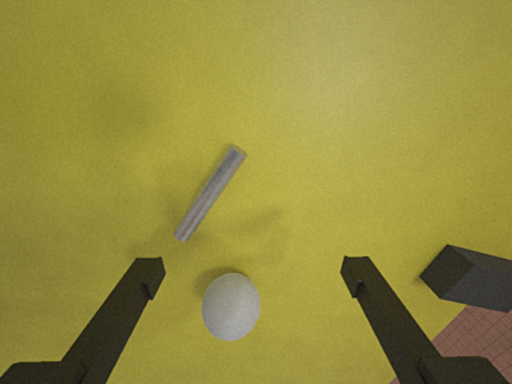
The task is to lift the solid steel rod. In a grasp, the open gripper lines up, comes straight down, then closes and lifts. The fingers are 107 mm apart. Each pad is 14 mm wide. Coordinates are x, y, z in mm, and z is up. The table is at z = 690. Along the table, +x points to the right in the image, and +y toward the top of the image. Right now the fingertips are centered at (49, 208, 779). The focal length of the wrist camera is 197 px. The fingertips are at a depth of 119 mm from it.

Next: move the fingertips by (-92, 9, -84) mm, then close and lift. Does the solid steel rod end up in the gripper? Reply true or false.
false

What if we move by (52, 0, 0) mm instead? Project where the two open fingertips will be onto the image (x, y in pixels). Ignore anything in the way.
(251, 264) and (426, 263)

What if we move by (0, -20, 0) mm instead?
(170, 287) and (335, 286)

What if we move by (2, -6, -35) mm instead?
(186, 236) and (324, 235)

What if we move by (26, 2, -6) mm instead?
(209, 254) and (379, 253)
